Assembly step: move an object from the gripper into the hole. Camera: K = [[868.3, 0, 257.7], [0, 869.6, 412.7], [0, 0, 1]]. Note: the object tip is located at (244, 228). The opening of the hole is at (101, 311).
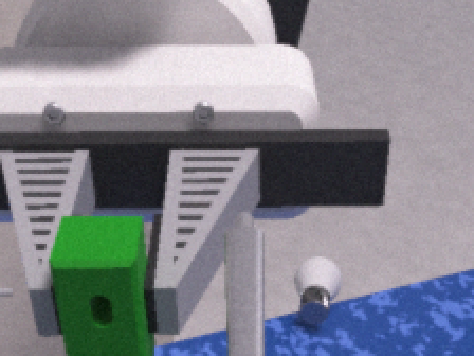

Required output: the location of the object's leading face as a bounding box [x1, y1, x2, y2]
[234, 211, 254, 244]
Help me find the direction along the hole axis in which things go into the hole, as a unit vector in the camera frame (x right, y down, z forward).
[-0.02, -0.66, 0.75]
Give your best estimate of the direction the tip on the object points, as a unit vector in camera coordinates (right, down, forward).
[-0.02, -0.71, 0.71]
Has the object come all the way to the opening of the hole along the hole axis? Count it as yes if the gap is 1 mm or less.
No
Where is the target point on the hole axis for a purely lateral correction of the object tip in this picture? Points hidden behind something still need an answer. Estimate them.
(94, 345)
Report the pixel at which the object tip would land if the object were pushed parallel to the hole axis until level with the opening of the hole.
(243, 196)
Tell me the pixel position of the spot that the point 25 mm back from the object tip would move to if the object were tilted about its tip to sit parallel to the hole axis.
(245, 324)
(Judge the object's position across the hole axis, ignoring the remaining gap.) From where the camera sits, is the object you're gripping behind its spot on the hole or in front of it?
In front
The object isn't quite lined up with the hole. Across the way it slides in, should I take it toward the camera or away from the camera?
away
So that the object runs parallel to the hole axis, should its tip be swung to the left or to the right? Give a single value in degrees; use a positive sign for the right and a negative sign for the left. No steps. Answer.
1
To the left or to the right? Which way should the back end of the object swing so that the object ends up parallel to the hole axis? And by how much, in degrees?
Left, 1 degree
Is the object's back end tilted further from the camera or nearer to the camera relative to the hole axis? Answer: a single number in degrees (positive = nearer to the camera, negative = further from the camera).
-4
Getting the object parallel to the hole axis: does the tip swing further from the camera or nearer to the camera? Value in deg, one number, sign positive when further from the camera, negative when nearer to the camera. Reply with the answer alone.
4
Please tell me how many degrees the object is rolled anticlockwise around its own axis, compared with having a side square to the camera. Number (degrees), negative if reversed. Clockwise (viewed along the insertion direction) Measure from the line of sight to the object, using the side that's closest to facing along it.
0
